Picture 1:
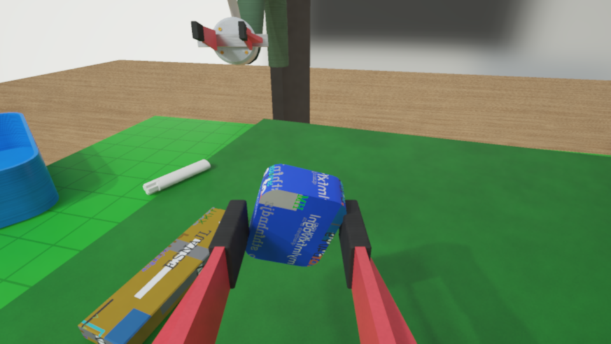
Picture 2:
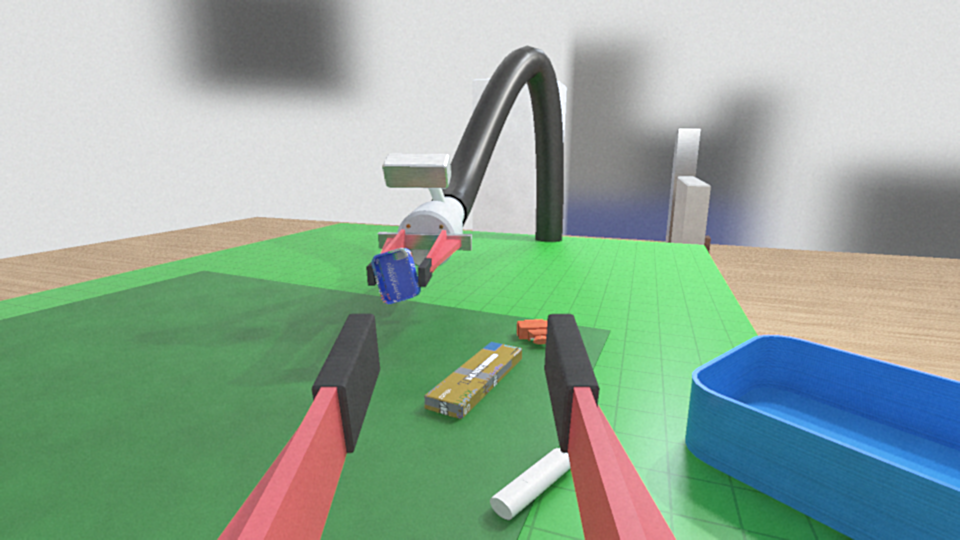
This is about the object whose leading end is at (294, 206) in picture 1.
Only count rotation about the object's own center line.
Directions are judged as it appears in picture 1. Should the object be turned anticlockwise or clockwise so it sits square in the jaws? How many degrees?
17° anticlockwise
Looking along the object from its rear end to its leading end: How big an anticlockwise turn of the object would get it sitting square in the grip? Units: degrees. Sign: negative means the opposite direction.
17
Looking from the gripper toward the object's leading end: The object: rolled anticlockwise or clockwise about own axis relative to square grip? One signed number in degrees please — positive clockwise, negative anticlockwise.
17
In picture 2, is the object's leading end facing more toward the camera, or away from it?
Toward
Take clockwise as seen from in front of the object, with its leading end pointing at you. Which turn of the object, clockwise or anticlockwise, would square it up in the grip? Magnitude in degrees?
17° clockwise
